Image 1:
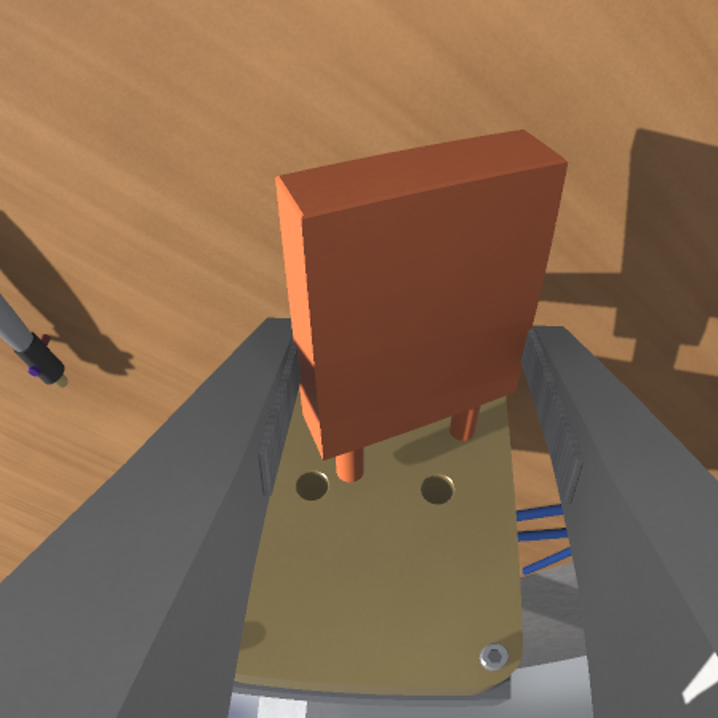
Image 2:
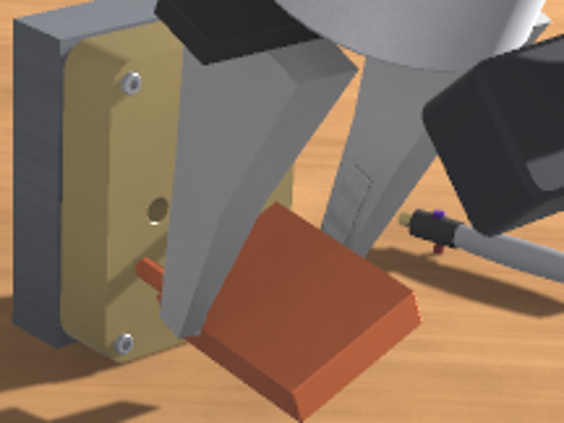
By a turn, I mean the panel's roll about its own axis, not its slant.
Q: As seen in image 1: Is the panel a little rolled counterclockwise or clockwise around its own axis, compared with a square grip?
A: Counterclockwise

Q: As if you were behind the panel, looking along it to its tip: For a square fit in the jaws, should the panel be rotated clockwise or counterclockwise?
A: Clockwise

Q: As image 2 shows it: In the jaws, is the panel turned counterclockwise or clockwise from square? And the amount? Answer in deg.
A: Counterclockwise, 26°
